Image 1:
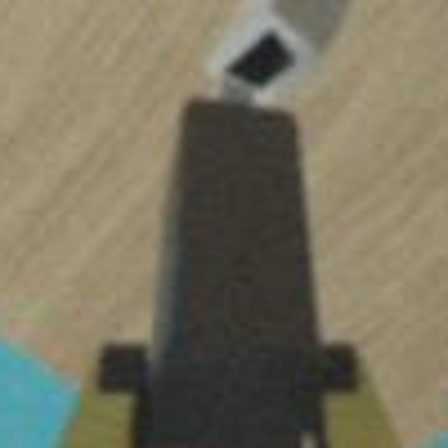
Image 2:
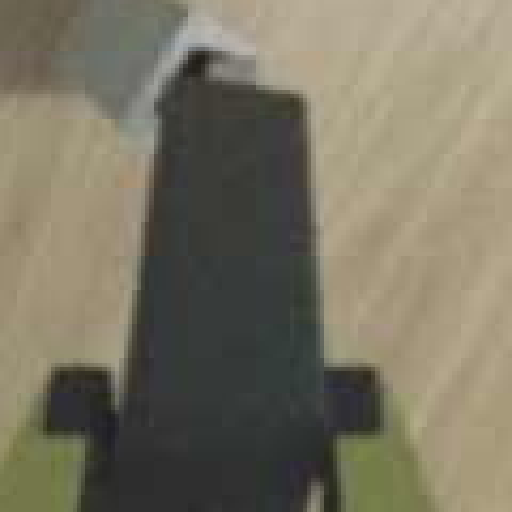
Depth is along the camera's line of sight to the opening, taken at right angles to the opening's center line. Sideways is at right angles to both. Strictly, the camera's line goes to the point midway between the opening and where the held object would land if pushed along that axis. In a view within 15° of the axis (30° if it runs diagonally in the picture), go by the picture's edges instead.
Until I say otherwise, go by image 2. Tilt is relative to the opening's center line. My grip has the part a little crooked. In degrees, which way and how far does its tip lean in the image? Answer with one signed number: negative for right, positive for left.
-20°
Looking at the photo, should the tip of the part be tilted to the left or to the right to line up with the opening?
To the left.
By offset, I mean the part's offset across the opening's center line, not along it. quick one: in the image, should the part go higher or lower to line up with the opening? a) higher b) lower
b
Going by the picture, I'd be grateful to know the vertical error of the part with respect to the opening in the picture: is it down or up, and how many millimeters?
Up, 2 mm
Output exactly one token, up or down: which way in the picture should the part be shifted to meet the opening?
down
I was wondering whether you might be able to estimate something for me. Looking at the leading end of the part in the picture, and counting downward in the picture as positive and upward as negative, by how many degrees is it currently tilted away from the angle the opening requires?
-15°
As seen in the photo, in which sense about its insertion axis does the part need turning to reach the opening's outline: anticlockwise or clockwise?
clockwise
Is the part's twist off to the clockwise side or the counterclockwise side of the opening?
counterclockwise
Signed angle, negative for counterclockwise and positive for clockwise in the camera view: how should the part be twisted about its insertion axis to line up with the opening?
28°
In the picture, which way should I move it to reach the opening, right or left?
left
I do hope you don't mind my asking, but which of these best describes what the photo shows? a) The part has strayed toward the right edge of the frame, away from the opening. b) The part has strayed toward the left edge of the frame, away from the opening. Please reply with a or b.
a
